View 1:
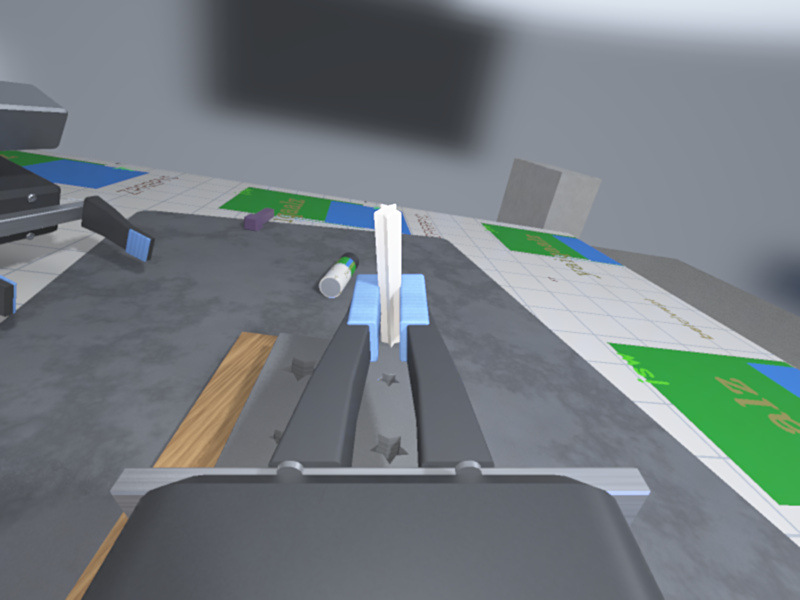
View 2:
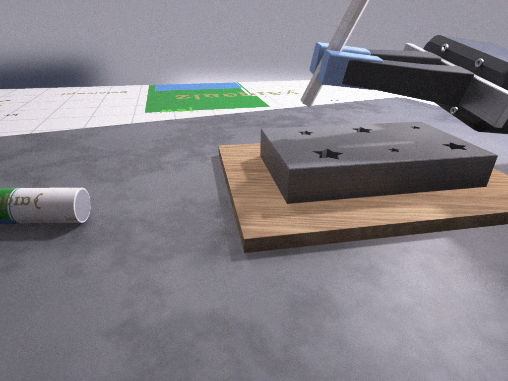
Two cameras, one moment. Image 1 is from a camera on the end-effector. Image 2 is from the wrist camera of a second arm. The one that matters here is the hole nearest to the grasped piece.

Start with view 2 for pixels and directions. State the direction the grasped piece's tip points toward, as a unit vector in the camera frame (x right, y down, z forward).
[-0.40, 0.76, 0.51]
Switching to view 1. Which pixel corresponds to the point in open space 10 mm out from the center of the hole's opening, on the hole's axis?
(392, 361)
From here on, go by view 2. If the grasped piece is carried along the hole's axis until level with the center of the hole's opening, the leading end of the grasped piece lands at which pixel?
(303, 133)
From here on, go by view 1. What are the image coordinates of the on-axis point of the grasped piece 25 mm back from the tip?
(390, 302)
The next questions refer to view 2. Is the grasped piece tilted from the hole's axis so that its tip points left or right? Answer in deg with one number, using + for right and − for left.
-24
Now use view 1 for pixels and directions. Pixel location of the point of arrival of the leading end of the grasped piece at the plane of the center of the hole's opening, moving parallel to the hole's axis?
(384, 375)
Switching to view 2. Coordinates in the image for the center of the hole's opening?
(305, 132)
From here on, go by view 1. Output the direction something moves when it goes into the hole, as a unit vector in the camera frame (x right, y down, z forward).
[-0.17, 0.89, 0.42]
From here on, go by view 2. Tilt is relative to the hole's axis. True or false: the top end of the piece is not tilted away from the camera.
True
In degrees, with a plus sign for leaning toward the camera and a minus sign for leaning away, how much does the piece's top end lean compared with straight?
+2°
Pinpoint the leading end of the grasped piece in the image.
(305, 104)
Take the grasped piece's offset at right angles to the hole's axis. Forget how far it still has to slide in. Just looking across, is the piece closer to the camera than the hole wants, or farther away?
closer
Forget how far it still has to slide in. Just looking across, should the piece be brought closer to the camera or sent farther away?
farther away
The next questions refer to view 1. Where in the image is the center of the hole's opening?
(388, 378)
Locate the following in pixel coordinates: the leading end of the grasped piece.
(391, 340)
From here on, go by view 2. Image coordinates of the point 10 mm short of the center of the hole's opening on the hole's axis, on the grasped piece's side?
(306, 118)
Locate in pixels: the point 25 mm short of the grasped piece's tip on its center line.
(325, 66)
